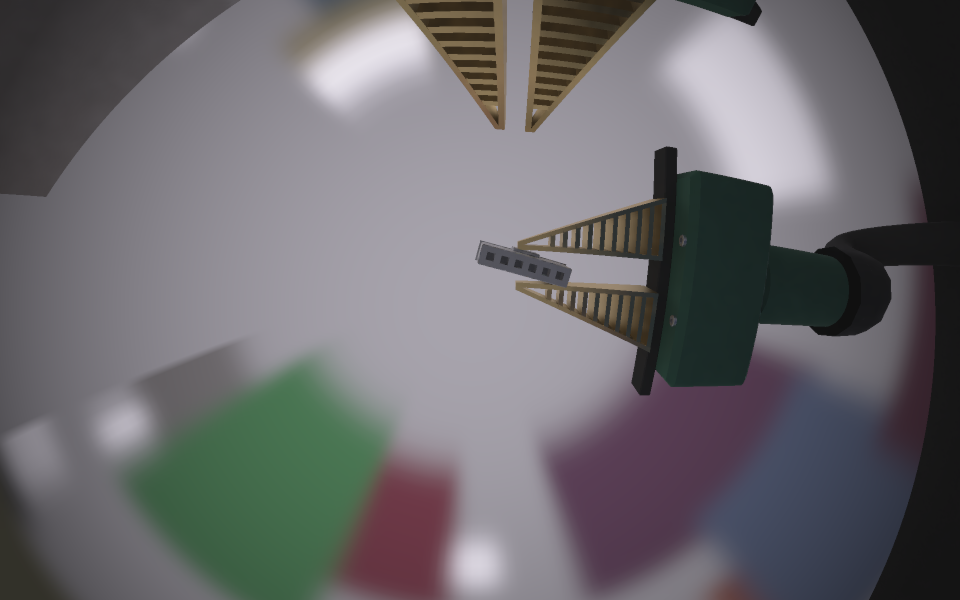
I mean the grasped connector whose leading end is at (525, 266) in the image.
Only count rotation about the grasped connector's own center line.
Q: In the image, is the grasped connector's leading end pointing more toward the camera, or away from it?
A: Toward
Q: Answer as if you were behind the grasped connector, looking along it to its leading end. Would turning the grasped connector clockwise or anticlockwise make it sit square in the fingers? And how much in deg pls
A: 13° clockwise
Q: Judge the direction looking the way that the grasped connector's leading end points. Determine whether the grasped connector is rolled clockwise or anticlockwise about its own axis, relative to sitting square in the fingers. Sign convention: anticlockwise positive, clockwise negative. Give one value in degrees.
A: 13
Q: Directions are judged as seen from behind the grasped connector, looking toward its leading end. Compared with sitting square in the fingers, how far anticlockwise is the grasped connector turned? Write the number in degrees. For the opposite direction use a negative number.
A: 13
